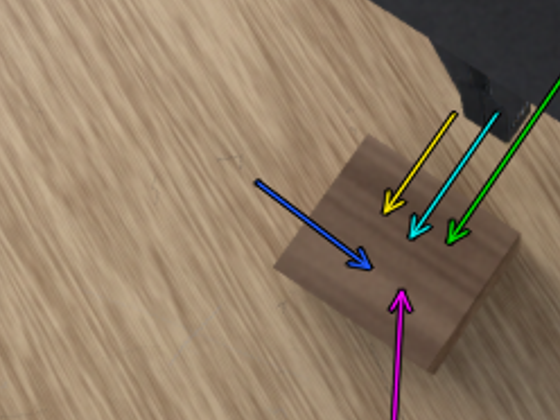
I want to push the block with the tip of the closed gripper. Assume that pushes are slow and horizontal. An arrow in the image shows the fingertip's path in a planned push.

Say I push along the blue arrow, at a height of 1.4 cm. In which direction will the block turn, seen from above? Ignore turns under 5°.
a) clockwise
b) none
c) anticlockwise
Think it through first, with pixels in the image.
The push goes from [257, 182] to [368, 267].
In the image, it goes mostly right.
The center of mass is at [402, 257].
The push's line passes below the center of mass.
Pushing right, below the center of mass, turns it counterclockwise.
Answer: c
